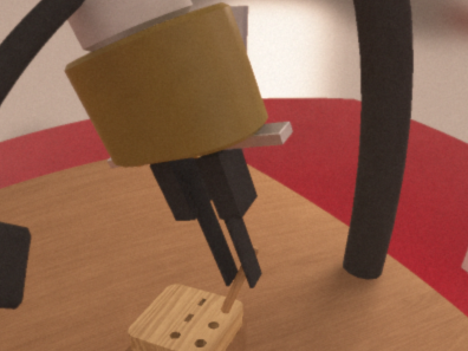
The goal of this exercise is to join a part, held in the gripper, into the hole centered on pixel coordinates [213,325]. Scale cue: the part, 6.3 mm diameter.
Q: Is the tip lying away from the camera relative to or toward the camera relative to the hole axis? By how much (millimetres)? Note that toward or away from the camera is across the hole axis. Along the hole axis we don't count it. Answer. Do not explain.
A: 1.0 mm away
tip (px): [224, 311]
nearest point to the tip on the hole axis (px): [213, 312]
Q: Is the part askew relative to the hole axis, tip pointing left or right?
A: left
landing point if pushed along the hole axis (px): [224, 324]
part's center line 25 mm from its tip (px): [238, 281]
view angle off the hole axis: 49°
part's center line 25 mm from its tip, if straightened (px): [224, 280]
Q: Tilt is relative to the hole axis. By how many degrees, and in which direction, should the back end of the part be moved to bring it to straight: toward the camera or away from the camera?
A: 5°, toward the camera
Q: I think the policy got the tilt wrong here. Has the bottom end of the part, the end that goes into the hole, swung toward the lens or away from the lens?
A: toward
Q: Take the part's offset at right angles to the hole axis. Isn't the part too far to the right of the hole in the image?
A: Yes
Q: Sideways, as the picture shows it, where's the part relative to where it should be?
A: Too far right
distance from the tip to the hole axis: 7.4 mm
